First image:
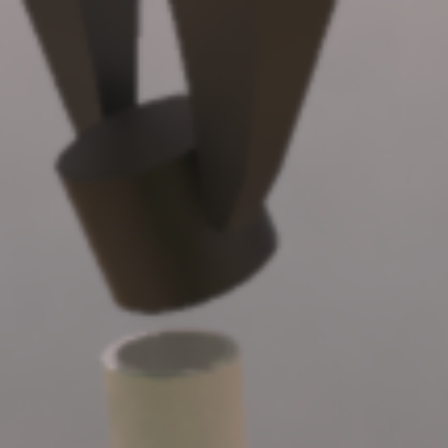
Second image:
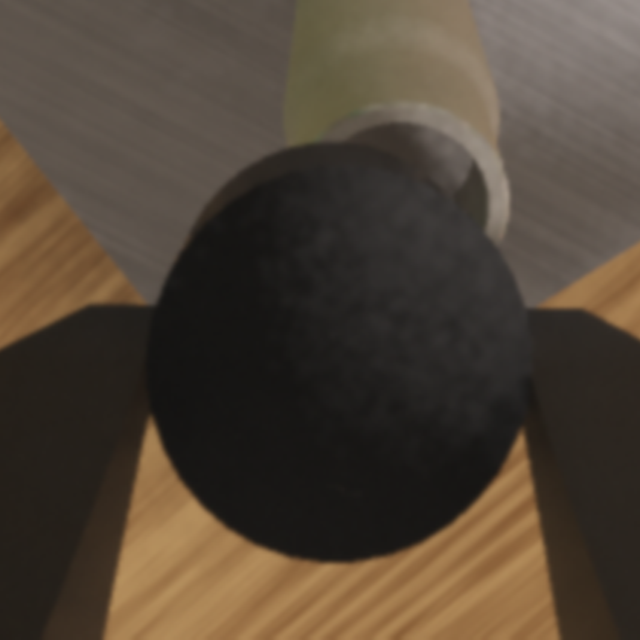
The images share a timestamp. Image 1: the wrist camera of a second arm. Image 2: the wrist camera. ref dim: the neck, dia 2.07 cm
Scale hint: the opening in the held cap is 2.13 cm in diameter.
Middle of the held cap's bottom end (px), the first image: (195, 267)
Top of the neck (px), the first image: (171, 350)
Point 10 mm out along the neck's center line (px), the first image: (167, 288)
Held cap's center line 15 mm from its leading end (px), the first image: (159, 178)
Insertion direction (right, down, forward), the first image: [0.03, 0.93, 0.38]
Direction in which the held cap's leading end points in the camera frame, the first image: [0.31, 0.81, 0.49]
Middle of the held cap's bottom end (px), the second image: (330, 298)
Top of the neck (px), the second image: (399, 207)
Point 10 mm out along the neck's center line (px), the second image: (403, 257)
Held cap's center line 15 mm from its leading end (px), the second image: (336, 338)
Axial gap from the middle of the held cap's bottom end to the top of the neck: 15 mm
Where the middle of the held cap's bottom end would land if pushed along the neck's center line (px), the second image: (332, 220)
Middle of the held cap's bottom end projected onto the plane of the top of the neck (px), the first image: (201, 360)

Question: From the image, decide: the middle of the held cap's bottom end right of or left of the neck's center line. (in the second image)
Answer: Left

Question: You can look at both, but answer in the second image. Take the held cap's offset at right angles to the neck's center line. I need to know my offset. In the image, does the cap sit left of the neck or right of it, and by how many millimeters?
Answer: Left of it, 6 mm

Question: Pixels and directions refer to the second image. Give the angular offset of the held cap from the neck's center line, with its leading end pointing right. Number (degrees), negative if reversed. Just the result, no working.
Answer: -3

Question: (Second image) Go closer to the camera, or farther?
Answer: Closer.

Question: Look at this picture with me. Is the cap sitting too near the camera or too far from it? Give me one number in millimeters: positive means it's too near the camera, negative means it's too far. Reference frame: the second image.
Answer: -1 mm

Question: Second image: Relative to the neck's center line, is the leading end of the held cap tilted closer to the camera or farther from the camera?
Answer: Farther

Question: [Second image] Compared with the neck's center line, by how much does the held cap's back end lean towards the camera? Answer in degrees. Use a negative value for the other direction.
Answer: 18
